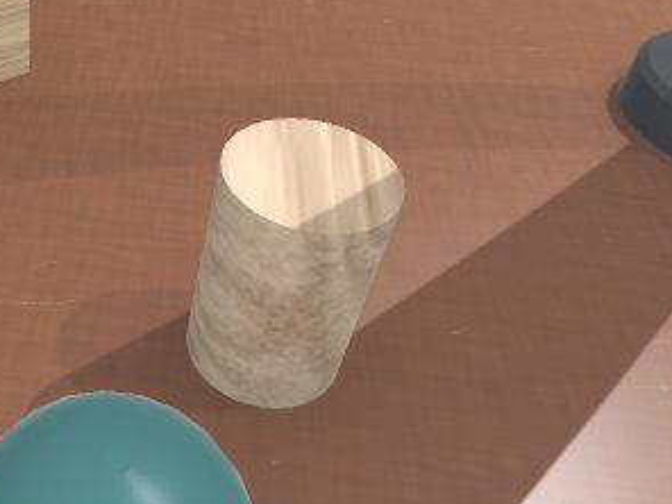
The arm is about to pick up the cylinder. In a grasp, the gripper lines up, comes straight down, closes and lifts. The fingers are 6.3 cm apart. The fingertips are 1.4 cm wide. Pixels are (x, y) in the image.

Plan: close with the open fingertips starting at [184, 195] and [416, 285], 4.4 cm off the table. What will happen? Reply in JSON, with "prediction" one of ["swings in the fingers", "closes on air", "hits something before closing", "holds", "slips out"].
{"prediction": "holds"}
